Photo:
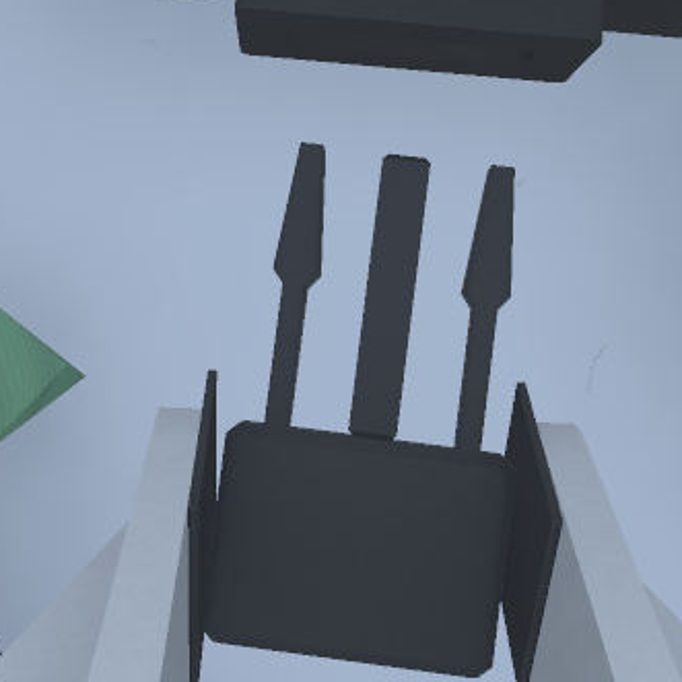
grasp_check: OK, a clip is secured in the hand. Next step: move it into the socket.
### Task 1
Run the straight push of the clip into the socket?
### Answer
No. Swing the clip's back end 3° to the right, pivoting on its tip. Twist it 5° clockwise, as seen from its back end. Then push it straight in.
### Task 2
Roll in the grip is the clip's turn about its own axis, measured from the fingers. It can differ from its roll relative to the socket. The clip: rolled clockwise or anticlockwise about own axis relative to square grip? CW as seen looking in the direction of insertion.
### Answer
Anticlockwise
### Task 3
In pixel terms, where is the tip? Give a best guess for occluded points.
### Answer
(406, 159)
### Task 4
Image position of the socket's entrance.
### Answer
(411, 48)
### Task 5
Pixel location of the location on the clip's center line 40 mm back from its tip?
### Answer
(346, 640)
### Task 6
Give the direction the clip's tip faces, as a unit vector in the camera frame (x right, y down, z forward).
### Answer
[0.13, -0.99, 0.05]
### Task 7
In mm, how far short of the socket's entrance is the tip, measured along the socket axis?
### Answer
9.5 mm
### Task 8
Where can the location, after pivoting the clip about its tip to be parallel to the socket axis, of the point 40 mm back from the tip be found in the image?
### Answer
(369, 642)
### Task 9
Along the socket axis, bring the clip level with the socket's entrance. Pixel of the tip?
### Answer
(415, 47)
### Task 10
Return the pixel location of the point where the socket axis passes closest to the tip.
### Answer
(402, 159)
